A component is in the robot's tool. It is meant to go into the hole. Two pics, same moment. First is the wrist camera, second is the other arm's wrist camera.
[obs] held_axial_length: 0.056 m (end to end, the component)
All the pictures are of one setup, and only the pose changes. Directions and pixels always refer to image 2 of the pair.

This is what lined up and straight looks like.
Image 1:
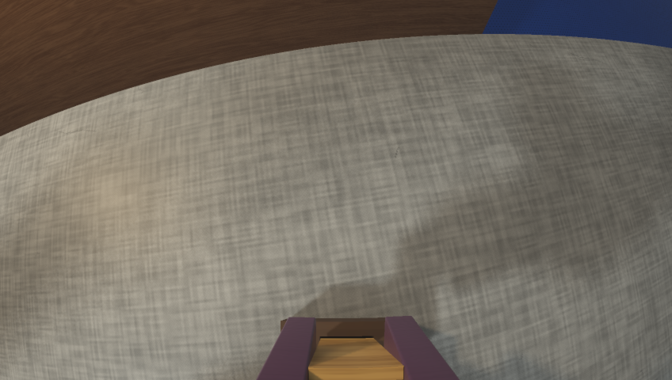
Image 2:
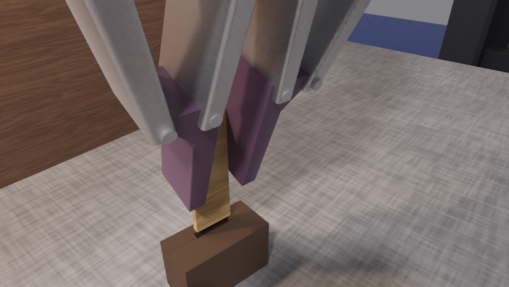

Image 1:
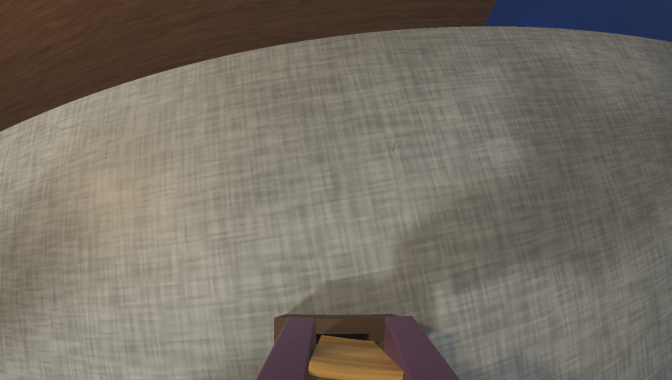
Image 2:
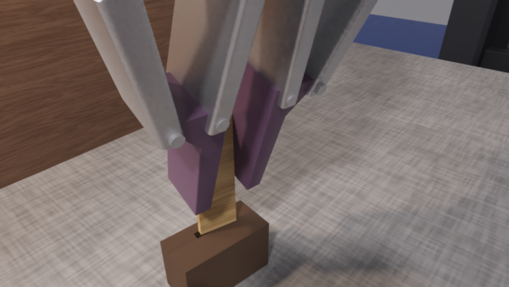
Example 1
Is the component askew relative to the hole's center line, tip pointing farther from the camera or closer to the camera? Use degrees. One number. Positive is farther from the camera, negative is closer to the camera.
-0.8

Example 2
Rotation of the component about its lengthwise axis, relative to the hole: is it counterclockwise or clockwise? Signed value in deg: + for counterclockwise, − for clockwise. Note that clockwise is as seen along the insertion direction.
-7.8

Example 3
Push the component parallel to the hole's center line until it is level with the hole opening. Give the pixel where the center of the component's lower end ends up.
(217, 226)

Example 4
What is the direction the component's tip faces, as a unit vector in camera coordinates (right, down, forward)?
[0.00, 0.86, 0.51]
